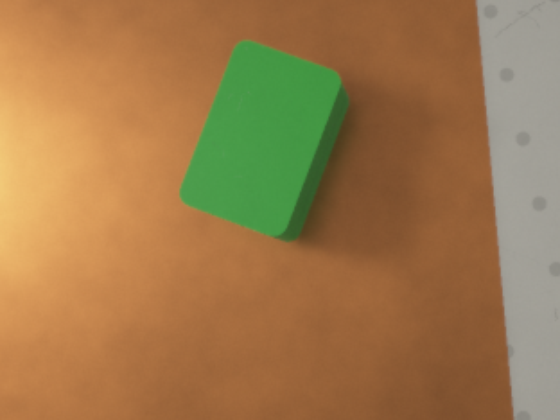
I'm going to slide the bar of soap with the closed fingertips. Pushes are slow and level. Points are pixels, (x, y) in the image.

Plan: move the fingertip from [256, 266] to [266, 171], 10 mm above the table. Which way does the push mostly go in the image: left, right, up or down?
up

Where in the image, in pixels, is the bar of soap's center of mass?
[268, 144]

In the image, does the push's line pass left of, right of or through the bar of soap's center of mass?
Through it

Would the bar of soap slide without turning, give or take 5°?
Yes
